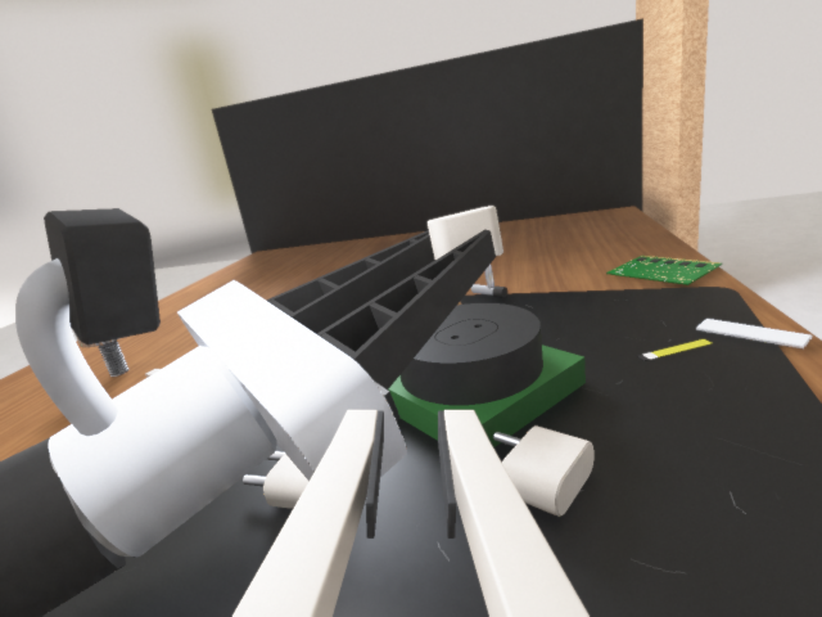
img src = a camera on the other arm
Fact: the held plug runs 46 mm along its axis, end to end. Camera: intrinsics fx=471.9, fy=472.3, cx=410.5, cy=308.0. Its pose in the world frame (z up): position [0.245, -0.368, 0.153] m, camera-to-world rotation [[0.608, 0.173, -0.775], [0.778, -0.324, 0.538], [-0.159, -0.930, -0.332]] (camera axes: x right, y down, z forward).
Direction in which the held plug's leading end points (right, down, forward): [0.22, 0.95, 0.23]

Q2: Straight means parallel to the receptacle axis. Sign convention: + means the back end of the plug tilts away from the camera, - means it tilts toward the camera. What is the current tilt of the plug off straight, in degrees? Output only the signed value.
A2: +5

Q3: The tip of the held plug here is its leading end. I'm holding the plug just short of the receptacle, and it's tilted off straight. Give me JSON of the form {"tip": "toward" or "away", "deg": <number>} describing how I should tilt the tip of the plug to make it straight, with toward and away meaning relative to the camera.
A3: {"tip": "away", "deg": 5}

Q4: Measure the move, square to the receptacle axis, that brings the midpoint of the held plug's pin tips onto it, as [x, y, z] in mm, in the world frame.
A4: [-2.3, -9.4, 0.0]

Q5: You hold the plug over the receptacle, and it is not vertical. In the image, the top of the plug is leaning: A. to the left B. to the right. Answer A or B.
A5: A

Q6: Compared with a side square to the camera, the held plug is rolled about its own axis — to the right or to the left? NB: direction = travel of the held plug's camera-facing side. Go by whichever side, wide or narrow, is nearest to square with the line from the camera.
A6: Right
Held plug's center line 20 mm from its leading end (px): (469, 258)

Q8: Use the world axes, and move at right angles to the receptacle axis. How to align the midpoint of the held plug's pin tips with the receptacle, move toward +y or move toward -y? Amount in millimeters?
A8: 9.4 mm -y
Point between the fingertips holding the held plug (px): (471, 238)

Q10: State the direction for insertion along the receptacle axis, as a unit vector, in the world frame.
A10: [0.00, 0.00, -1.00]

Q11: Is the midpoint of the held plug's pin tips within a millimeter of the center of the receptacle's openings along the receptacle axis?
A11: No
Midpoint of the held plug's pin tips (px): (476, 291)
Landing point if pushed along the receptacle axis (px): (480, 326)

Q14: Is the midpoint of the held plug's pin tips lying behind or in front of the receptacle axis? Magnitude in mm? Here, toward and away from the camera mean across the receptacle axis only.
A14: 4.6 mm behind

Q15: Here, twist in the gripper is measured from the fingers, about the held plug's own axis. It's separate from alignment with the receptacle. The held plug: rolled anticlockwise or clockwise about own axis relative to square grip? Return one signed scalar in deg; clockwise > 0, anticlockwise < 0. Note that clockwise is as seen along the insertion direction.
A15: 23

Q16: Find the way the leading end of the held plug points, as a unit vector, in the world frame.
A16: [0.12, -0.01, -0.99]
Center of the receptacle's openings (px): (466, 331)

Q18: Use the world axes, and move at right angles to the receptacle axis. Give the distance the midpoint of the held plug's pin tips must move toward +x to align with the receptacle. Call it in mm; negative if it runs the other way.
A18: -2.3
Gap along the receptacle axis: 22.3 mm

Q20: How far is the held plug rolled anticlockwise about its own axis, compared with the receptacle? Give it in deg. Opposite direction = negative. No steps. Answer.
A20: -23
